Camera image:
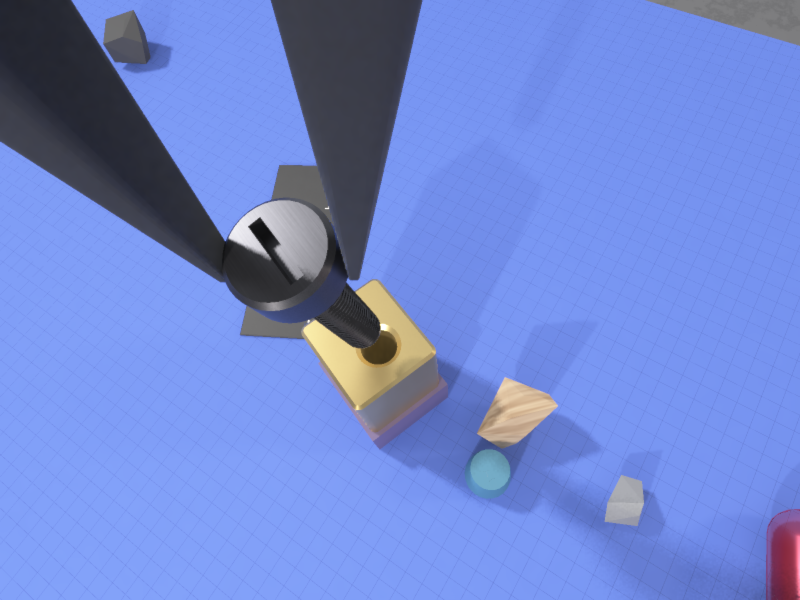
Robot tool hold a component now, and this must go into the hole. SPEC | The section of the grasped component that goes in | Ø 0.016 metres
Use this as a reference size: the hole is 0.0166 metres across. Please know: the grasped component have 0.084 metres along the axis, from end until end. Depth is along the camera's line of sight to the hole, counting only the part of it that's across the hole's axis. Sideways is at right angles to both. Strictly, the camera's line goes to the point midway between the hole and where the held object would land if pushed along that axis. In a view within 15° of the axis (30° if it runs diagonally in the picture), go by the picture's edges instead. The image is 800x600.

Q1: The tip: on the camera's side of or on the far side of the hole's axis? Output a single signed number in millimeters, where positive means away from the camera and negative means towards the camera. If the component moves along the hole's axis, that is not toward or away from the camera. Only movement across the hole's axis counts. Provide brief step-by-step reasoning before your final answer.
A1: Tip at (362, 329), hole at (378, 345)
Gap along the axis ≈ 25.8 mm
Pushed straight in, it lands at (371, 351)
Its miss has a component of 2.6 px towards the camera
Scale that way ≈ 2.11 px/mm
Offset = 2.6 / 2.11 = 1.2 mm
Final answer: -1.2

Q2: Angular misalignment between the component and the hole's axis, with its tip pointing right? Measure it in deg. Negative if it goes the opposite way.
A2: 8

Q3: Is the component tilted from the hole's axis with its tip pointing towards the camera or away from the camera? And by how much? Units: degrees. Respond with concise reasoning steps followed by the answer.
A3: Tip at (362, 329)
50 mm back along its center line: (320, 291)
If it were straight, that would be at (337, 271)
The difference has a component of 11.5 px towards the camera
At about 2.82 px/mm, that's 11.5 / 2.82 = 4.1 mm
Its rear end leans asin(4.1 / 50) = 5° that way, so its tip points away from the camera
Final answer: Away, 5°

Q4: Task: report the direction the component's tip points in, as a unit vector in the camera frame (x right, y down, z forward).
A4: [0.19, 0.29, 0.94]

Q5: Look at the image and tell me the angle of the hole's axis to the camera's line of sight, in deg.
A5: 21°

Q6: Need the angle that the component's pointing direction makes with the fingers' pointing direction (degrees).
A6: 11°

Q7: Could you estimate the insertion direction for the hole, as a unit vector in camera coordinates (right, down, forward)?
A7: [0.09, 0.41, 0.91]

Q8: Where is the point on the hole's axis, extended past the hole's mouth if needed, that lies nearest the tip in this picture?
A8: (369, 323)
